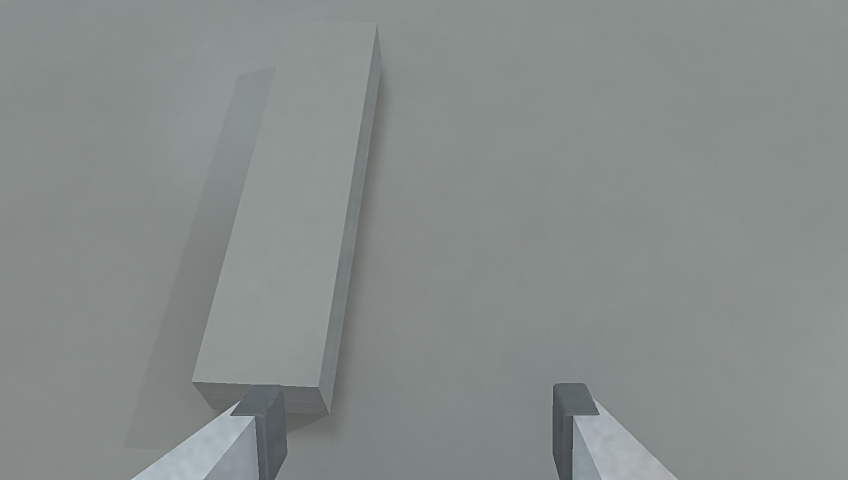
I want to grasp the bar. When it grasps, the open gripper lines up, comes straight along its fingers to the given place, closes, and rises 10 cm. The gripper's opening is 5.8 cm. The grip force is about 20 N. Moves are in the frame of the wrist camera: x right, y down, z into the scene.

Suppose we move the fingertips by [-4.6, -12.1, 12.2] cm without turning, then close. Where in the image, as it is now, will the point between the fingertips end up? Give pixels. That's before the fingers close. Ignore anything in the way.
[300, 27]

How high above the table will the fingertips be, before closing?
5.8 cm

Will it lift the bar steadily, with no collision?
No.

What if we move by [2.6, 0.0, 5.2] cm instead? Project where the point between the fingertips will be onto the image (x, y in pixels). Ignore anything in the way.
[509, 375]

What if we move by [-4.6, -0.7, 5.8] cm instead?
[263, 348]

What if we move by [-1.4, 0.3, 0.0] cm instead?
[351, 432]
